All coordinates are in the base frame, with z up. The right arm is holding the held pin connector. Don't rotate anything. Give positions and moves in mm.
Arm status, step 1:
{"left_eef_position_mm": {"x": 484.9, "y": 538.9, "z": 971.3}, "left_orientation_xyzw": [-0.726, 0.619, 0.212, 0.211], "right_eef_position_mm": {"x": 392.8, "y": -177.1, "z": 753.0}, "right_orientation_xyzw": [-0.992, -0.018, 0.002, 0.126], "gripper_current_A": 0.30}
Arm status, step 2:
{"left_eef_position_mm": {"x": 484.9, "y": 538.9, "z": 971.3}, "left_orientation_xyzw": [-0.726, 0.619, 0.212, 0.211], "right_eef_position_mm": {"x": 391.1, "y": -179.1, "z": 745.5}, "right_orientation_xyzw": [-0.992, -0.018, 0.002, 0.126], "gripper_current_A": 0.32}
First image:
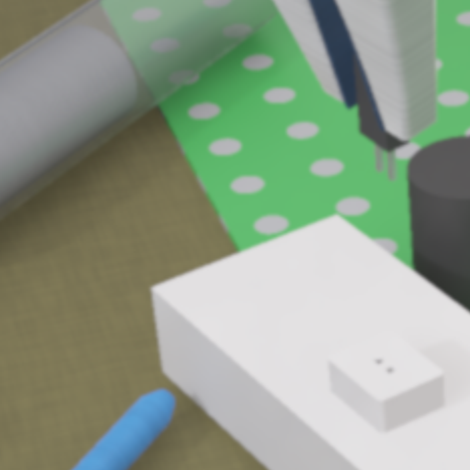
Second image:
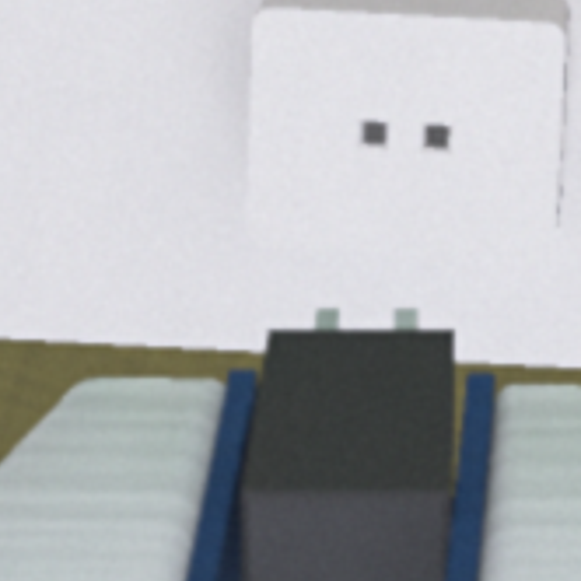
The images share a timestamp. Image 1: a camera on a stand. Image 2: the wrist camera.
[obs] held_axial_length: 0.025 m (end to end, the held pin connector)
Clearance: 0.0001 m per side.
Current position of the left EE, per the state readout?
{"x": 484.9, "y": 538.9, "z": 971.3}

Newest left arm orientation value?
[-0.726, 0.619, 0.212, 0.211]
